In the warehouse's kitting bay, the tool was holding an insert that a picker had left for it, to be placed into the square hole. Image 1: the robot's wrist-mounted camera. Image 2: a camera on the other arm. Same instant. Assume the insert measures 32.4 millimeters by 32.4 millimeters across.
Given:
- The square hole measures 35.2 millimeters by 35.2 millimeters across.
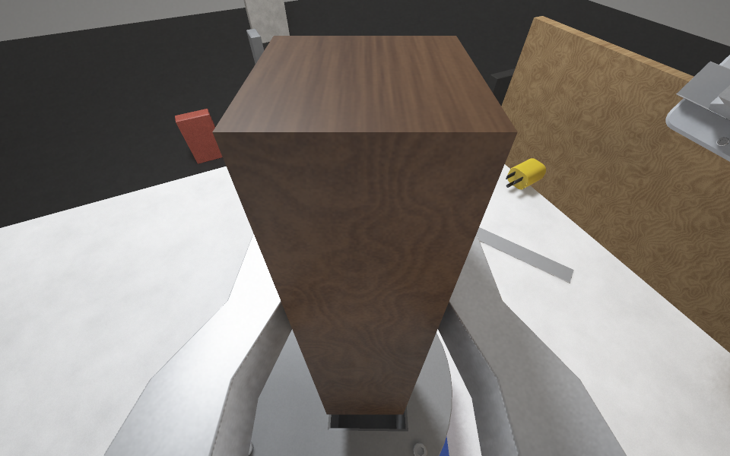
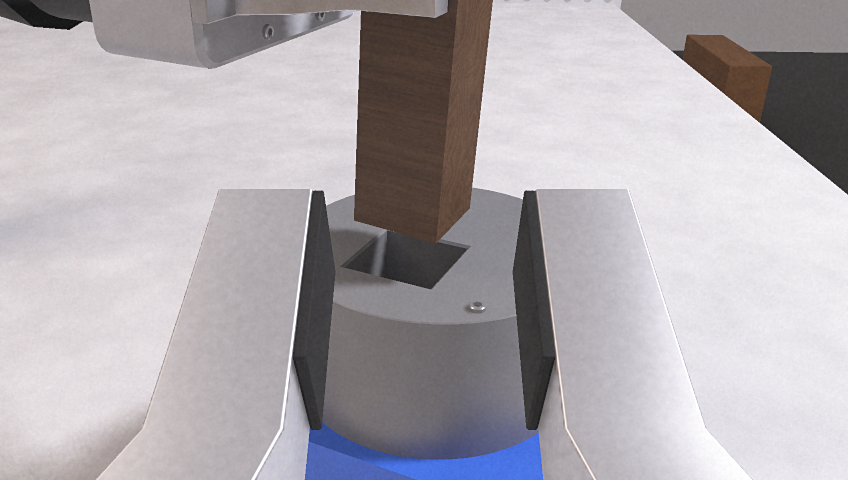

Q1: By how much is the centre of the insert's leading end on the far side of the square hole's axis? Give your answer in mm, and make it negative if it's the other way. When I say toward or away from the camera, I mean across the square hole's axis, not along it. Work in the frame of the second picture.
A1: +0.8
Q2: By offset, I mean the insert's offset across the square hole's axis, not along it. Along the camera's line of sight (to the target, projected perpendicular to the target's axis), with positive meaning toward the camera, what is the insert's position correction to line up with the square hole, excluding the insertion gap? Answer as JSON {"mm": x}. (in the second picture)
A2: {"mm": 0.8}
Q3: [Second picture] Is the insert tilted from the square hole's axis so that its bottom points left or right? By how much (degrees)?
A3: Left, 3 degrees
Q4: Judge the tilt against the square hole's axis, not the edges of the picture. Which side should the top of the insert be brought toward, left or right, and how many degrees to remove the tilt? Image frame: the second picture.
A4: Left, 3°
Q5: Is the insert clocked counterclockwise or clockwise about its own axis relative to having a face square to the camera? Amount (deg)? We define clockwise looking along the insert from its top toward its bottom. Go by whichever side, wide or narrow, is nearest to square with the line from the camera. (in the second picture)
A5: Clockwise, 23 degrees
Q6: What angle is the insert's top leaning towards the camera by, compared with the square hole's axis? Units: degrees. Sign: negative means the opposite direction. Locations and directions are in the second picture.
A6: +1
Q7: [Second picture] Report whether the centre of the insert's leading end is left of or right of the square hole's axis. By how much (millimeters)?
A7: Right, 2.1 mm
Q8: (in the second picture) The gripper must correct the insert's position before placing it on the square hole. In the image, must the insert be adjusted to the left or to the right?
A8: To the left
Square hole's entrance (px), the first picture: (368, 386)
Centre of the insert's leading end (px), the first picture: (364, 373)
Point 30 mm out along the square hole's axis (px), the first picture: (368, 370)
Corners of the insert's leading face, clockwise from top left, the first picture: (332, 339), (397, 339), (403, 414), (326, 414)
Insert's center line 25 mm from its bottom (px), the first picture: (364, 353)
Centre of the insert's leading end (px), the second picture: (413, 214)
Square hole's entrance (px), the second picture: (407, 255)
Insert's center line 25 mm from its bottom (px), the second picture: (418, 151)
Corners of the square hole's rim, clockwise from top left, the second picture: (343, 265), (387, 228), (467, 246), (430, 287)
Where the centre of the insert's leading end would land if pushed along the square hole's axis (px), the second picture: (412, 255)
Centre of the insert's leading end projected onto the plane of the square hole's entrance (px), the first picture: (364, 382)
